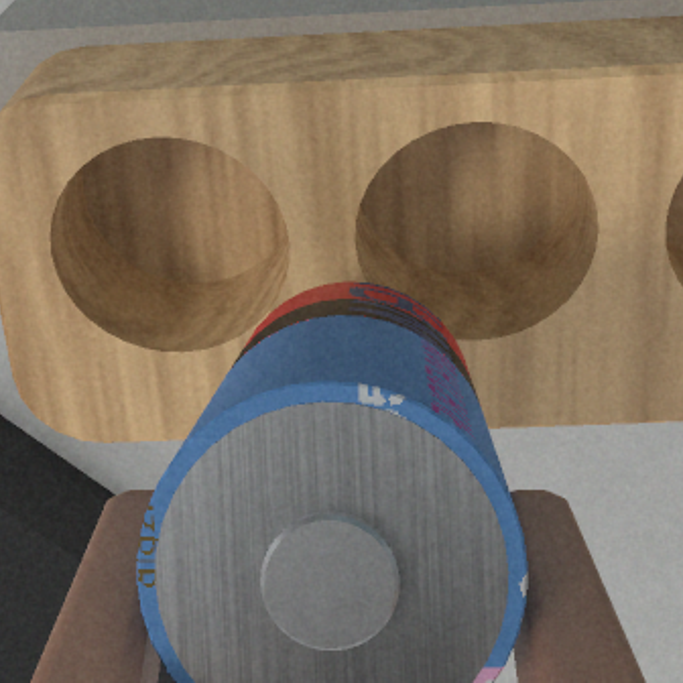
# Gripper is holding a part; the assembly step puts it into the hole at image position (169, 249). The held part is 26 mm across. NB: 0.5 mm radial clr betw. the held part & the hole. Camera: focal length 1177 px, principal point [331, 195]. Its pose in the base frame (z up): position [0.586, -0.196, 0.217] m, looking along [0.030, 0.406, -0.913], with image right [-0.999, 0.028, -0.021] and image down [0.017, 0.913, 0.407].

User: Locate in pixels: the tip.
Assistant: [352, 400]
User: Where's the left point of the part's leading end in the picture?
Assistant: [234, 381]
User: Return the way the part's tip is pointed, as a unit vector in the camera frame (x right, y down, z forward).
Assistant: [0.05, -0.06, 1.00]
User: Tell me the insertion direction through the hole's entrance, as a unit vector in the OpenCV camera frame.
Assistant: [0.02, -0.41, 0.91]
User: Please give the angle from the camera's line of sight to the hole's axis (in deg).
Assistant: 28
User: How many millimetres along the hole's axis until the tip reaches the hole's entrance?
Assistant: 11 mm
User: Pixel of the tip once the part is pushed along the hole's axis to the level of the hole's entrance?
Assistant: [352, 347]
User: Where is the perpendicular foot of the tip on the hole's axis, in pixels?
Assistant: [154, 296]
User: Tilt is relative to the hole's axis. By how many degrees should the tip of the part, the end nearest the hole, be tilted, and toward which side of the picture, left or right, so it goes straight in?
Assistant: 5° to the left
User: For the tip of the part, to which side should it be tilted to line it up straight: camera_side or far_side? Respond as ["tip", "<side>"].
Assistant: ["tip", "camera_side"]
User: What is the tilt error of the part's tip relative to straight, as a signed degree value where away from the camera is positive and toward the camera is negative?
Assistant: +20°
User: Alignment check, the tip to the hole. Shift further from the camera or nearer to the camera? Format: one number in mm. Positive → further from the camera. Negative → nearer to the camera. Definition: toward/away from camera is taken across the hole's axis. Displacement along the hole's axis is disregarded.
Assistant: -9
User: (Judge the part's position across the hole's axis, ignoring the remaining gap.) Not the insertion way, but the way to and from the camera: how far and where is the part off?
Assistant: 9 mm too far from the camera
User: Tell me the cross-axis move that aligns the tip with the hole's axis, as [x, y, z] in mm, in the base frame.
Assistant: [20.3, -13.2, 0.0]
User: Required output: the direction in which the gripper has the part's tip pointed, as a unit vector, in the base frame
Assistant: [-0.02, 0.35, -0.94]
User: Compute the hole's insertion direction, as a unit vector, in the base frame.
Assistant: [0.00, 0.00, -1.00]
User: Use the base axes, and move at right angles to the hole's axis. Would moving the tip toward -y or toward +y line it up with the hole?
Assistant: -y
